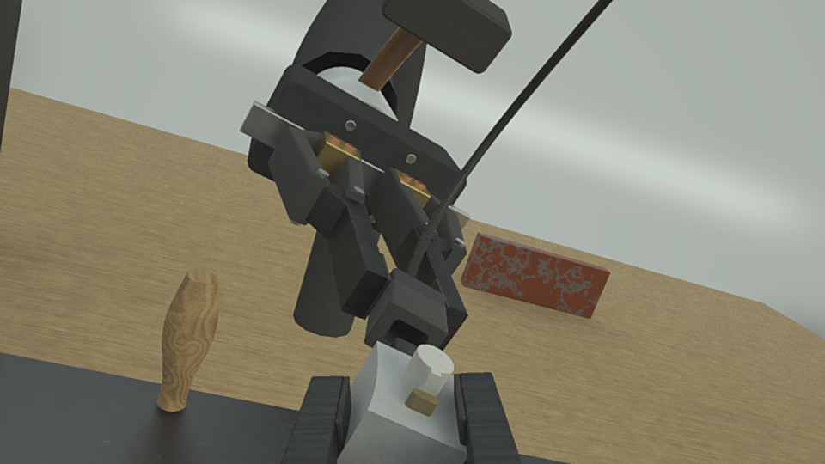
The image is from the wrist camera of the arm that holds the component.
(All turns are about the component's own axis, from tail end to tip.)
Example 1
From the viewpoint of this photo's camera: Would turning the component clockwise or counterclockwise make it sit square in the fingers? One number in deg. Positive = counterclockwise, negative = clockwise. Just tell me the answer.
+29
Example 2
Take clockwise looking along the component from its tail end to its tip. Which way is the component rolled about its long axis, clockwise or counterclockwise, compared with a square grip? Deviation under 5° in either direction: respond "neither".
clockwise
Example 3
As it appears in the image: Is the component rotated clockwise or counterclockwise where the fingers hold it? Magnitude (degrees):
clockwise, 29°
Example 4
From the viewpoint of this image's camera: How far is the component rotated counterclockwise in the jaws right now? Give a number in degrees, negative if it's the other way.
-29
